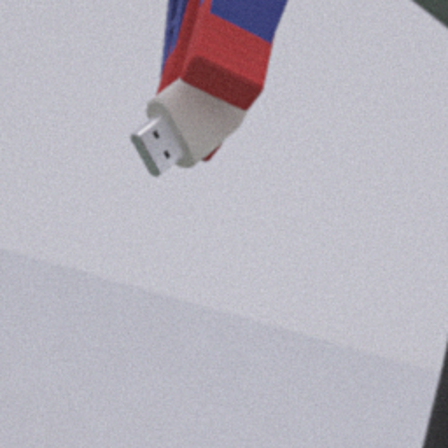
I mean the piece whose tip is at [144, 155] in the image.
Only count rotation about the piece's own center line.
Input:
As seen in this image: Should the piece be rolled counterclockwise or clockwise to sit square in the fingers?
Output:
Counterclockwise

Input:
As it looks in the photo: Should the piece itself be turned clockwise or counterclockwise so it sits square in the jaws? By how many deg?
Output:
Counterclockwise, 26.0 degrees

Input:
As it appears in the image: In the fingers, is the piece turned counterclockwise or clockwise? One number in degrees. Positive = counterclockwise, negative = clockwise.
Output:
-26.0
